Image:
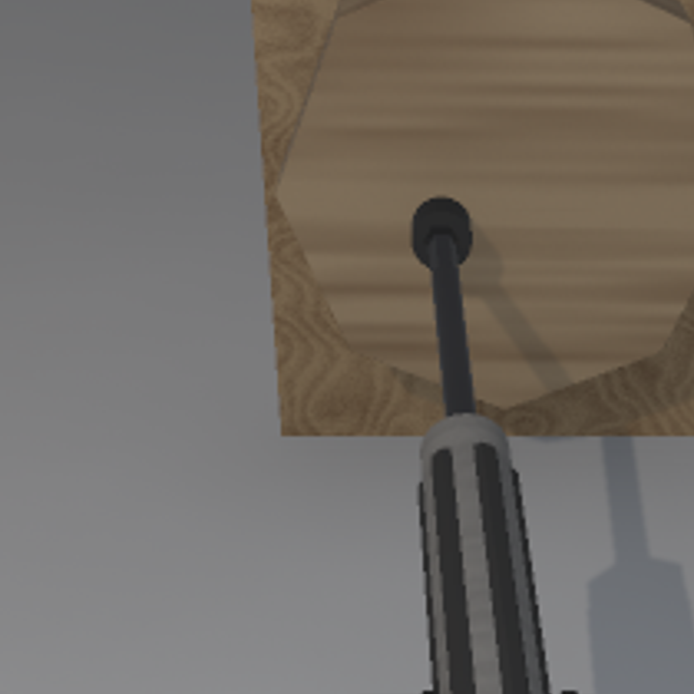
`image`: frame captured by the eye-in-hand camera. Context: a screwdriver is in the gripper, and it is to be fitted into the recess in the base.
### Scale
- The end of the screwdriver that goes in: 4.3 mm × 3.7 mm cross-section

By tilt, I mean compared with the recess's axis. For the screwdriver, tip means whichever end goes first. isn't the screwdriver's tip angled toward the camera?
yes

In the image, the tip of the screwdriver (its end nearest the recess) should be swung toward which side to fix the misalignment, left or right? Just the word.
right

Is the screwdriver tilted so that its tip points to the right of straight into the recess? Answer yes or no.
no
